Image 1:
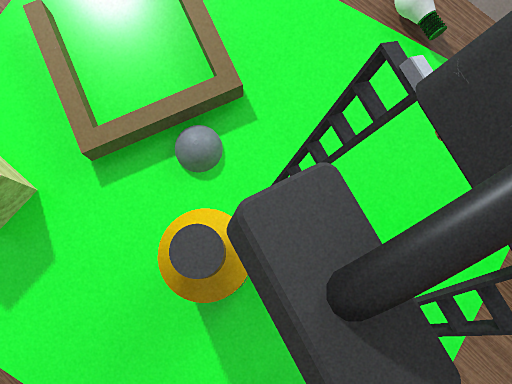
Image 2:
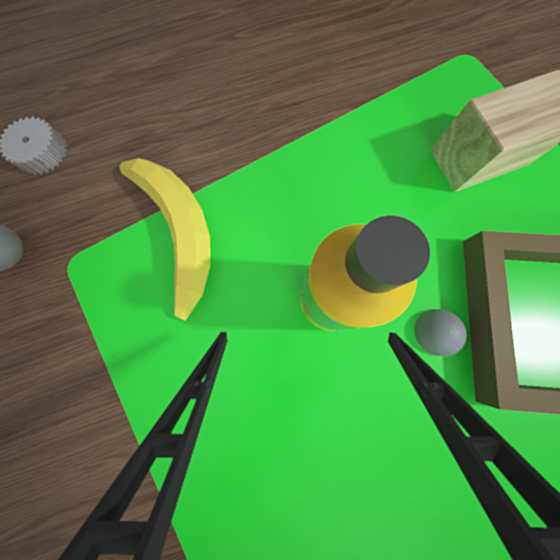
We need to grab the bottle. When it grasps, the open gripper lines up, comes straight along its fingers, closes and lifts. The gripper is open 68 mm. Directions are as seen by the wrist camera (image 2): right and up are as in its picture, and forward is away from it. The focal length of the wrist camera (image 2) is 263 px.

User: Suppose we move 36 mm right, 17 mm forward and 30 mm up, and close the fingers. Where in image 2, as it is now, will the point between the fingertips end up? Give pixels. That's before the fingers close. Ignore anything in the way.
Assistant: (377, 268)

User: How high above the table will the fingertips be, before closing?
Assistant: 100 mm

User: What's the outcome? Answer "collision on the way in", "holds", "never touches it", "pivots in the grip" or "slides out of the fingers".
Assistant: holds

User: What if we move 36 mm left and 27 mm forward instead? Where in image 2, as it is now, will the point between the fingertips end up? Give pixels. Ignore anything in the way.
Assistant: (233, 325)

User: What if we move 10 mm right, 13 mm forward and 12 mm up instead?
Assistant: (326, 305)

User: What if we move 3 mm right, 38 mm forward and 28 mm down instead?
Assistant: (305, 370)

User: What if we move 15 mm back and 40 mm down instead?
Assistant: (311, 455)
